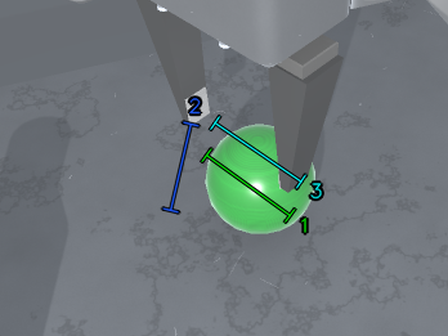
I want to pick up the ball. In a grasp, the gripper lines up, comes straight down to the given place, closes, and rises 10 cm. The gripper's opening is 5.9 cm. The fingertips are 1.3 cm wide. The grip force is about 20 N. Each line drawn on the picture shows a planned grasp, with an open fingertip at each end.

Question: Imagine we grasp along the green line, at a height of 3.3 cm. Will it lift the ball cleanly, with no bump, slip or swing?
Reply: Yes.
